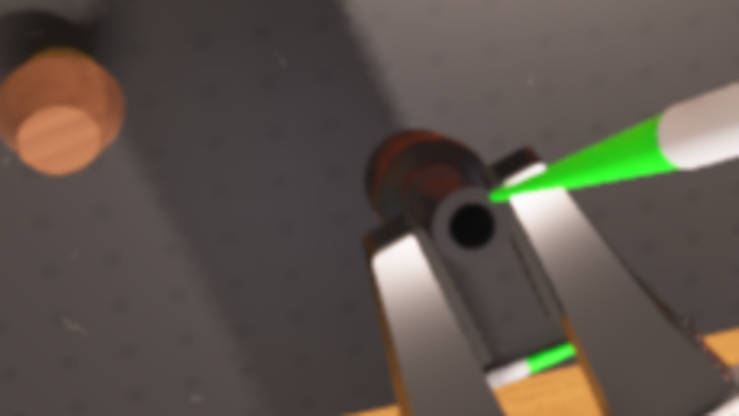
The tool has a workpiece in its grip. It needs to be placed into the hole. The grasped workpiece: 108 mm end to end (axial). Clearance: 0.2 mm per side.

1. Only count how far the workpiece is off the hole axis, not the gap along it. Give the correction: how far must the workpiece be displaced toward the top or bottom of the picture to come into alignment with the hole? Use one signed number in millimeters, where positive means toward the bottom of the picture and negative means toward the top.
+4.7 mm
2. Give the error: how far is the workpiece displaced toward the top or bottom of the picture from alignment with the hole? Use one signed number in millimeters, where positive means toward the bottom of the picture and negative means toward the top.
-4.7 mm
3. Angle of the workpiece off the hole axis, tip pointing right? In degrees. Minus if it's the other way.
-15
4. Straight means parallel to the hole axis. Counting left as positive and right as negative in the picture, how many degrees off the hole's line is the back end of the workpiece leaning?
-15°
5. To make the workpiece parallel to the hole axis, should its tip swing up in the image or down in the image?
Up
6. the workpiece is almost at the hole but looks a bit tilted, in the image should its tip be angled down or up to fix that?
its tip should be angled up.
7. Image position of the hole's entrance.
(472, 226)
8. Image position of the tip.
(494, 196)
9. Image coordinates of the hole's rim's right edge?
(495, 225)
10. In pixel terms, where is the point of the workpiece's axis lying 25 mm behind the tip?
(573, 171)
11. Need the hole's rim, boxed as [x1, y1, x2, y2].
[448, 202, 495, 249]
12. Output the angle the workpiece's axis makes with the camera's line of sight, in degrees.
22
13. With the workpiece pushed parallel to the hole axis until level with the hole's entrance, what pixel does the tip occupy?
(486, 191)
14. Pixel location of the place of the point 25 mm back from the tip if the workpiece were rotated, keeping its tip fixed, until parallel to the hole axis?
(520, 211)
